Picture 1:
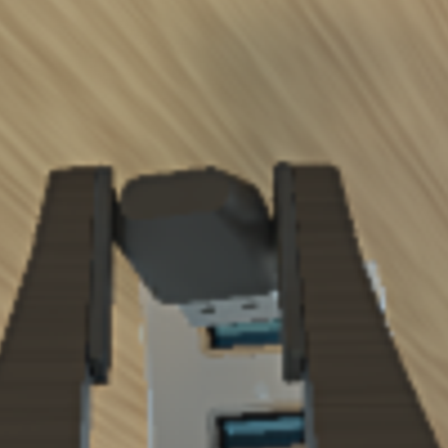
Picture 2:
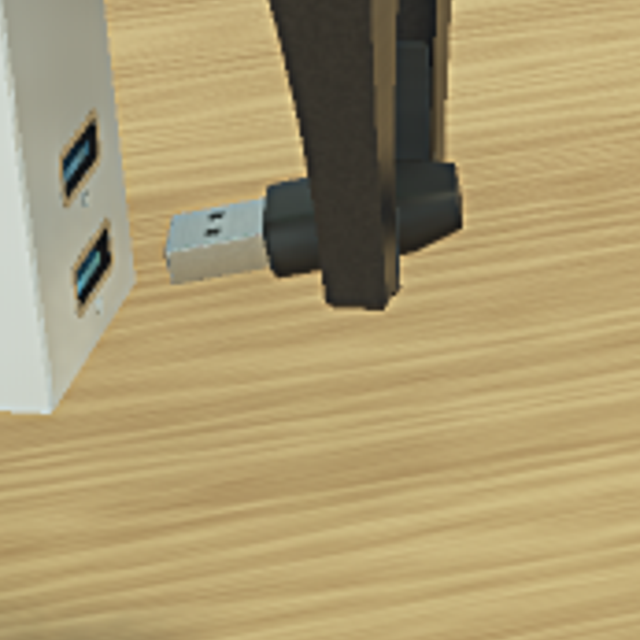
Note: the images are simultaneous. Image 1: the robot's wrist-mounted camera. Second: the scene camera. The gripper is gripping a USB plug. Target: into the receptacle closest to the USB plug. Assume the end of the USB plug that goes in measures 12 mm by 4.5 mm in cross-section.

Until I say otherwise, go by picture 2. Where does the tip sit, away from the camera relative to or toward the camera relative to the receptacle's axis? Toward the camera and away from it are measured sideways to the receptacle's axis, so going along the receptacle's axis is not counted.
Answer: Away
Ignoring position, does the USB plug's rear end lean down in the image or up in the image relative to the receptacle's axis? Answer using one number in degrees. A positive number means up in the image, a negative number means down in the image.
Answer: +13
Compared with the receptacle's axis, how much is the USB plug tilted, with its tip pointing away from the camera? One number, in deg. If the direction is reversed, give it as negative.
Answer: -8
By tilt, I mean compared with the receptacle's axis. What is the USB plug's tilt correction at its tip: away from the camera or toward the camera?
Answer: The tip needs 8° away from the camera.
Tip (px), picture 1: (236, 306)
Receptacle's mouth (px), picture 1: (253, 330)
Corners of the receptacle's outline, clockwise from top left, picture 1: (205, 317), (297, 310), (302, 343), (208, 350)
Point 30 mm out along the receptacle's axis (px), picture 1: (261, 203)
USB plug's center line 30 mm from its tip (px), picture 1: (183, 211)
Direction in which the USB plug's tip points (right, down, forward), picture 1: [0.23, 0.49, 0.84]
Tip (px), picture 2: (171, 250)
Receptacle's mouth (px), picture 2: (93, 267)
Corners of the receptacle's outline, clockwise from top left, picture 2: (106, 225), (110, 262), (79, 310), (74, 272)
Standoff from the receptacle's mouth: 9 mm
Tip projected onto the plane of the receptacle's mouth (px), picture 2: (98, 246)
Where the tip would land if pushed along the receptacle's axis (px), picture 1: (235, 341)
